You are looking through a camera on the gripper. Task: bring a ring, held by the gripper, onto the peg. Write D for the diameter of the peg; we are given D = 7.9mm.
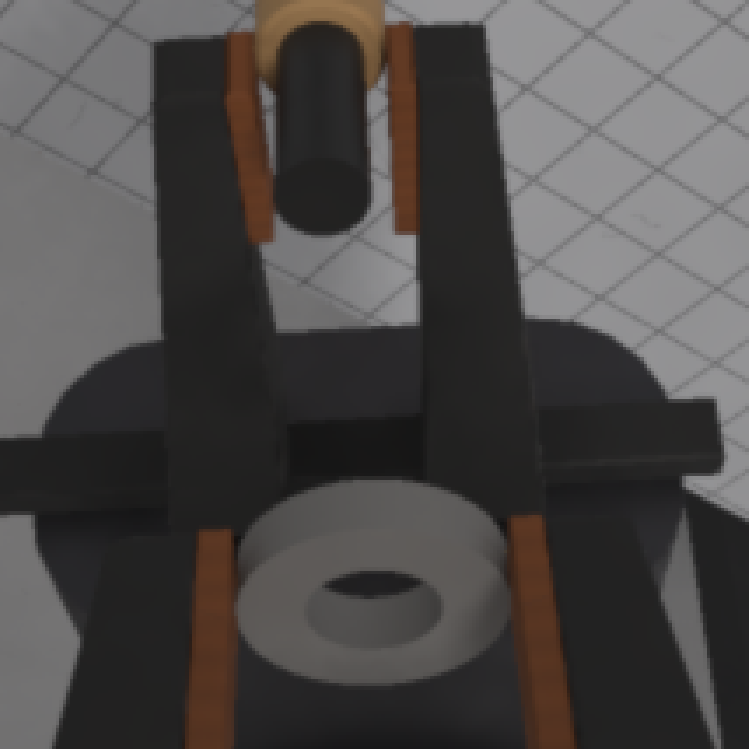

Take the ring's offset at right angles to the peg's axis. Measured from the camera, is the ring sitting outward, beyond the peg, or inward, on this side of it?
Outward
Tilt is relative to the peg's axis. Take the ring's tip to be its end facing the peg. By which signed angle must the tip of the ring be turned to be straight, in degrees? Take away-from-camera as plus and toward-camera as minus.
+7°
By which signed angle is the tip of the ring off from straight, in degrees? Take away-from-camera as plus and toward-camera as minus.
-7°
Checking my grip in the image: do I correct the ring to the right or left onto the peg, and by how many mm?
Left, 3 mm
